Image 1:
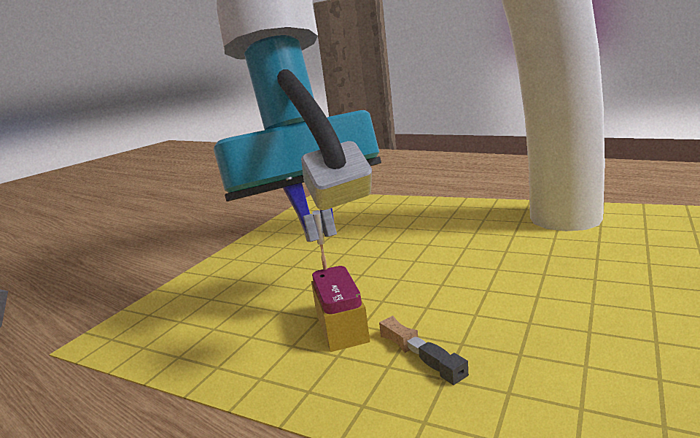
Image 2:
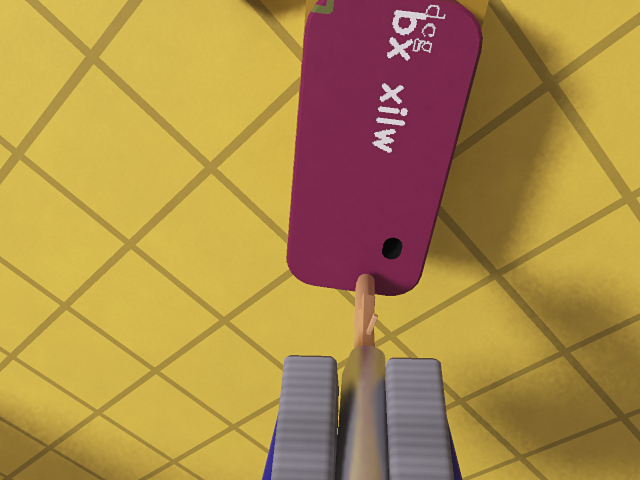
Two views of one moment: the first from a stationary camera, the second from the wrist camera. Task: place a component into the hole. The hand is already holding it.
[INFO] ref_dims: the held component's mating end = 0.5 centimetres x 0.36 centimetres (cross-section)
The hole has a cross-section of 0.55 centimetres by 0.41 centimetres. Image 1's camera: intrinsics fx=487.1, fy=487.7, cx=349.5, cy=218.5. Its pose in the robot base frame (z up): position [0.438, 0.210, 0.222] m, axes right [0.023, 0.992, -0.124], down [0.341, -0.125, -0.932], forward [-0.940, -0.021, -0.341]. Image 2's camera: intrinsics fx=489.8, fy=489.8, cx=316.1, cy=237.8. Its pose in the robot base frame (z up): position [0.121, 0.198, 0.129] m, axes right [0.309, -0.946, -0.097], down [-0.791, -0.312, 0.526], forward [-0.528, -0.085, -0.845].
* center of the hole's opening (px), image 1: (322, 275)

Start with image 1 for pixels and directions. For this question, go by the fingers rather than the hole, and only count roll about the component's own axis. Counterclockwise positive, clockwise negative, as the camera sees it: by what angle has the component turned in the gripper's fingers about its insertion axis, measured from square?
-16°

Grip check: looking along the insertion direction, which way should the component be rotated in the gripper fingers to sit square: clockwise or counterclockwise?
Counterclockwise

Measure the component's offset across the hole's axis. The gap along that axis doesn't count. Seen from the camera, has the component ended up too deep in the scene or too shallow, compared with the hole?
Too deep
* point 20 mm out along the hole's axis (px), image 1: (318, 254)
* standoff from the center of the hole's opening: 2.1 mm
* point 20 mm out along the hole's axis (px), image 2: (395, 310)
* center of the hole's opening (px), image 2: (392, 248)

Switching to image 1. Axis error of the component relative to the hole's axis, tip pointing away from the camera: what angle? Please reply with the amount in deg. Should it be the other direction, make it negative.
0
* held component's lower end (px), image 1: (325, 268)
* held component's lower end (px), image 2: (365, 282)

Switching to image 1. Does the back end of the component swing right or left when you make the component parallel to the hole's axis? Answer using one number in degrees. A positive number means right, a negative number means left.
0
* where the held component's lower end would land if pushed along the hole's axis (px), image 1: (325, 270)
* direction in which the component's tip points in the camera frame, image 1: [0.12, 0.93, 0.34]
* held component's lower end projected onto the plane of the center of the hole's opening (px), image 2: (365, 276)

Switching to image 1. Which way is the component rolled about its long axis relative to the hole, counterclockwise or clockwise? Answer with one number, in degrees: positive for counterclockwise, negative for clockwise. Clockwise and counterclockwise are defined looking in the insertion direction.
-8

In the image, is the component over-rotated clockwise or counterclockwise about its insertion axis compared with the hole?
clockwise

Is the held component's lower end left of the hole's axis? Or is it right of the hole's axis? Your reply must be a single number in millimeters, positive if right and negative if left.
3.5

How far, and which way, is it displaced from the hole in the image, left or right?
3.5 mm right
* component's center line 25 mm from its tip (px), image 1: (320, 241)

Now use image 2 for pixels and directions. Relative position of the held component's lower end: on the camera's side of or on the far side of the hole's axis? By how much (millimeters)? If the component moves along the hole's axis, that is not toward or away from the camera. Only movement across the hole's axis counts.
7.3 mm to the far side

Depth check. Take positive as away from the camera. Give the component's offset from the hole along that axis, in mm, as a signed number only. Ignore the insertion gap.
+7.3
